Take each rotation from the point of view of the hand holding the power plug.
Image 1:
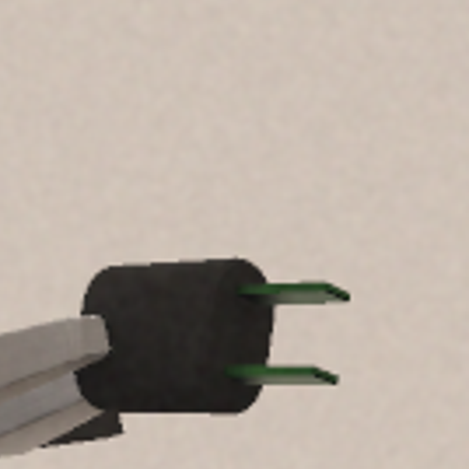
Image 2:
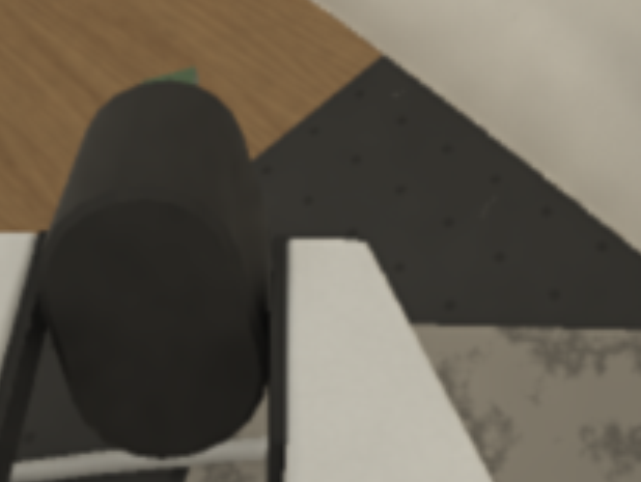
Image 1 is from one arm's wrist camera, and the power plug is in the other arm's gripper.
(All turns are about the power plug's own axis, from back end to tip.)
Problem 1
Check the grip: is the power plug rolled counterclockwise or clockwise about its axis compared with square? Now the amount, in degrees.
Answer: counterclockwise, 18 degrees
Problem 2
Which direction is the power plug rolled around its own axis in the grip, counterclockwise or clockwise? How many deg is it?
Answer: counterclockwise, 18 degrees
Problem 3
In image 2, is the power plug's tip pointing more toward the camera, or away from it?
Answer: away
